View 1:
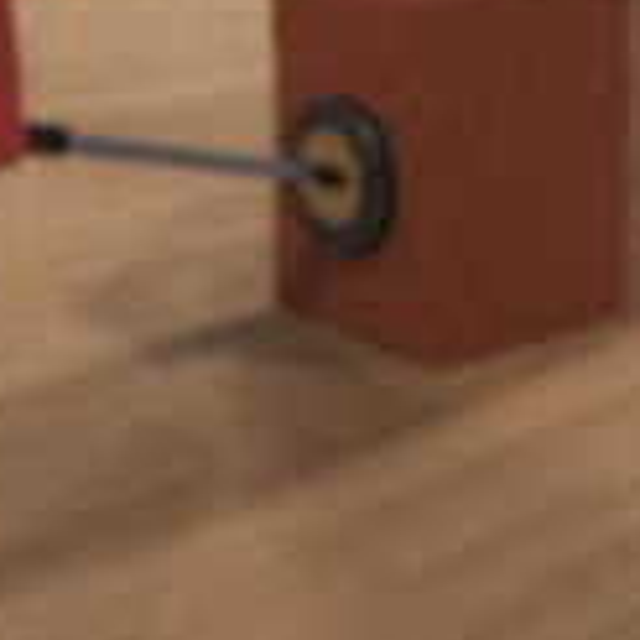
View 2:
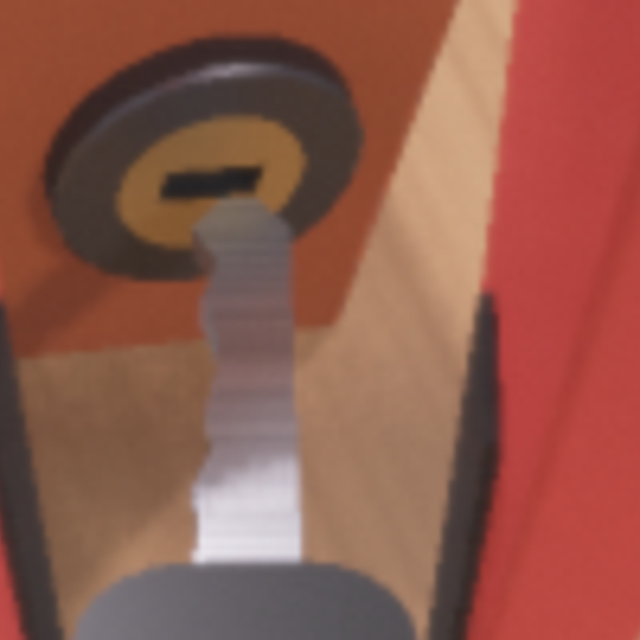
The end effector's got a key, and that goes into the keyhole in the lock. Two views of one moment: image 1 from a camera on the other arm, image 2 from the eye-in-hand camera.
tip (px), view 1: x=312, y=174
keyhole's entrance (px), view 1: x=329, y=177
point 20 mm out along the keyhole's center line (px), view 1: x=199, y=201
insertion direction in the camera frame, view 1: [0.81, -0.06, 0.58]
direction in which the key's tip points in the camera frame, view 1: [0.94, 0.16, 0.32]
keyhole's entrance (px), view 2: x=211, y=183
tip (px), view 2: x=239, y=213
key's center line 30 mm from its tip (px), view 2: x=244, y=552
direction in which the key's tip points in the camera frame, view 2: [-0.01, -0.79, 0.61]
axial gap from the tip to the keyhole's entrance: 3 mm
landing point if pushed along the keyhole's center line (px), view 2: x=225, y=170
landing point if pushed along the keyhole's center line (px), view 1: x=333, y=170
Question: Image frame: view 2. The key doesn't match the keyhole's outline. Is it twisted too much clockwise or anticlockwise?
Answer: anticlockwise
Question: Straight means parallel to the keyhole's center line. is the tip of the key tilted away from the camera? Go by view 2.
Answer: yes
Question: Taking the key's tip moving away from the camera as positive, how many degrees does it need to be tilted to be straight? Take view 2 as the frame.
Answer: -18°
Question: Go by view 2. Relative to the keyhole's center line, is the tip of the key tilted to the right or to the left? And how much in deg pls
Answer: right, 11°
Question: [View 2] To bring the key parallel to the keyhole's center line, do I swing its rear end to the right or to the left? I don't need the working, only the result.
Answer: right
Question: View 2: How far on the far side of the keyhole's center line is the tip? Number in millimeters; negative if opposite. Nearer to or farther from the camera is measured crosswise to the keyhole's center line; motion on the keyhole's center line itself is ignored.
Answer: -1
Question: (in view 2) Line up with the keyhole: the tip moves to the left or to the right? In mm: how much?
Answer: left, 1 mm
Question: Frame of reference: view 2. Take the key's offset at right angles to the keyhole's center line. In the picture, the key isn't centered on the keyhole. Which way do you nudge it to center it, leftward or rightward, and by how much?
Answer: Leftward, 1 mm
